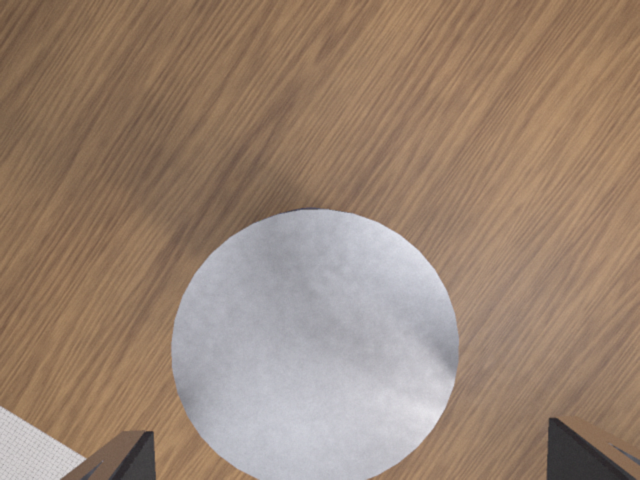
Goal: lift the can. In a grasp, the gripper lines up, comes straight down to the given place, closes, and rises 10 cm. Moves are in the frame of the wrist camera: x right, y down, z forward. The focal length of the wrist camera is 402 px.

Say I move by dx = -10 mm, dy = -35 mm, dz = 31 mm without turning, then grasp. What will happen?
It's held firmly, and lifts cleanly.

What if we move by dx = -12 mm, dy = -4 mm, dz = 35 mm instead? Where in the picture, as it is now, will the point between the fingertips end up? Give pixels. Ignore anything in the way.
[304, 381]

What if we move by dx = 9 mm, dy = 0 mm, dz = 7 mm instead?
[390, 439]

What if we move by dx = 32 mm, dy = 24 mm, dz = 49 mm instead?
[436, 449]

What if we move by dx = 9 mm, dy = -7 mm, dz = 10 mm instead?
[388, 406]

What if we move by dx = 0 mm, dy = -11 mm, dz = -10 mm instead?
[359, 430]
